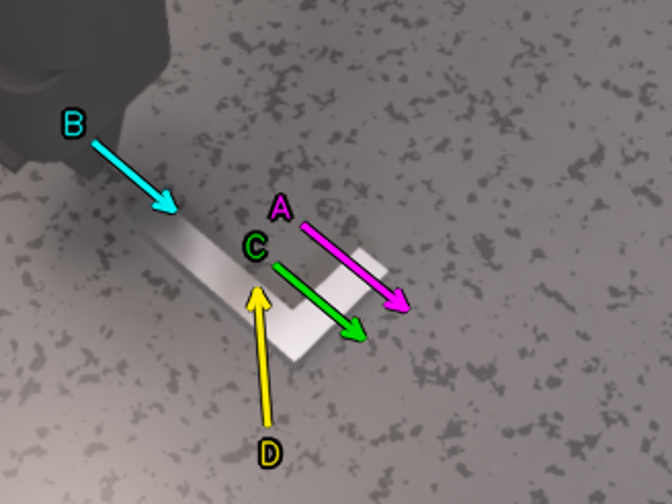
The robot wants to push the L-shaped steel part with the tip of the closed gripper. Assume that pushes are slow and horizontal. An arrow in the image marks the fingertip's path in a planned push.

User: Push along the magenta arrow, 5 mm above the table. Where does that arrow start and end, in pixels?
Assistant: From (304, 226) to (405, 308)

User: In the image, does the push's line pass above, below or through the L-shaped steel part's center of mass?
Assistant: Above it

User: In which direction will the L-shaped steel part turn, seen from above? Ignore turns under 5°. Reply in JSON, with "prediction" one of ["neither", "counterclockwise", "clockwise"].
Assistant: {"prediction": "clockwise"}
